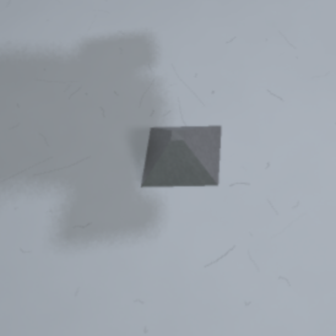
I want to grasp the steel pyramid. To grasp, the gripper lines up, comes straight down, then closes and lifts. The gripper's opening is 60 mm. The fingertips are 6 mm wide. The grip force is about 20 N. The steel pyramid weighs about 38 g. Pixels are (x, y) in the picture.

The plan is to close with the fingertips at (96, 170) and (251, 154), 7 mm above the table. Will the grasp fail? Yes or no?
Yes
